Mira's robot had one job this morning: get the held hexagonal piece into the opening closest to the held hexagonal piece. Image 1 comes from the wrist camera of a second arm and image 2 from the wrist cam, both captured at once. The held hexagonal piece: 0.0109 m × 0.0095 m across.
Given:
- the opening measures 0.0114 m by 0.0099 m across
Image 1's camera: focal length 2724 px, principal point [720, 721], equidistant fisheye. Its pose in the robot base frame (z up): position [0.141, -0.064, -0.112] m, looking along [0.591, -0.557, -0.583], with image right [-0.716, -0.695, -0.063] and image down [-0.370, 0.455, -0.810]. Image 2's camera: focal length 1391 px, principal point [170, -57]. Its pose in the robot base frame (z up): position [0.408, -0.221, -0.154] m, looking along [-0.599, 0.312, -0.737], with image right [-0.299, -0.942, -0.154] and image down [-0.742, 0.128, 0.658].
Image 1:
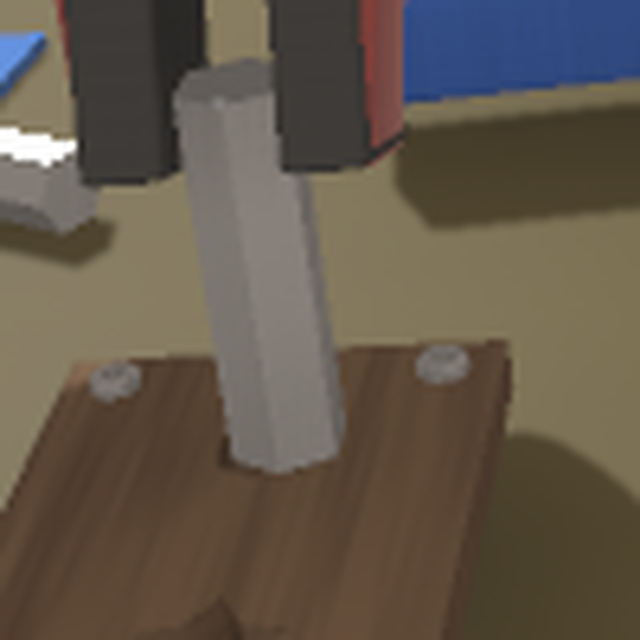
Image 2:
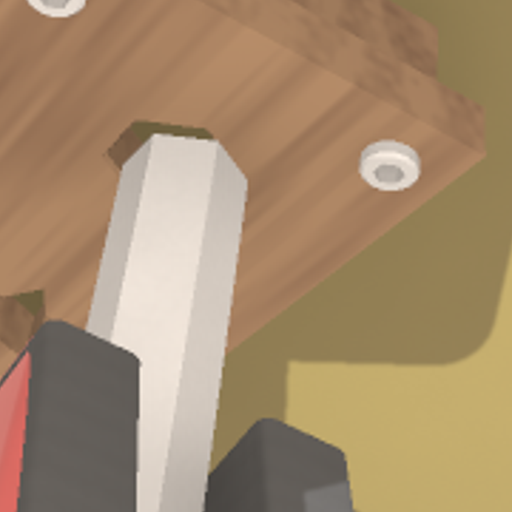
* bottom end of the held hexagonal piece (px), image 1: [290, 442]
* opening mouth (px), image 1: [274, 445]
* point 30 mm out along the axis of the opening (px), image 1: [224, 139]
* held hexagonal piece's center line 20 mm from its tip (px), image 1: [258, 241]
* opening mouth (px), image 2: [170, 164]
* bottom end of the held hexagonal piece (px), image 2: [185, 173]
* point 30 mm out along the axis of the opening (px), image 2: [104, 495]
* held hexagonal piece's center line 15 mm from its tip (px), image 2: [158, 322]
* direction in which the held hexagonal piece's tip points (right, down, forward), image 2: [0.15, -0.66, 0.74]
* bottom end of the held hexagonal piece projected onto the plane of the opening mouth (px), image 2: [185, 171]
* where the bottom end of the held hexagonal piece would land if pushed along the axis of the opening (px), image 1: [290, 444]

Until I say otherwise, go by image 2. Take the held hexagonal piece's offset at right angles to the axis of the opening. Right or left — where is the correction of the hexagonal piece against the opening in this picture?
Left

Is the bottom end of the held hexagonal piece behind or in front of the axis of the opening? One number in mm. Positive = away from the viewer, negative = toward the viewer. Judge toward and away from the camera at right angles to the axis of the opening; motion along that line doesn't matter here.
0.5

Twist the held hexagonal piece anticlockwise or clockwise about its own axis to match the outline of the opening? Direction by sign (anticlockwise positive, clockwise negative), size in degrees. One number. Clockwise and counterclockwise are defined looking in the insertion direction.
0

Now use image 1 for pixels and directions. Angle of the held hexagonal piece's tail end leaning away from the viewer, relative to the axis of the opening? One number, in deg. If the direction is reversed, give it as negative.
0
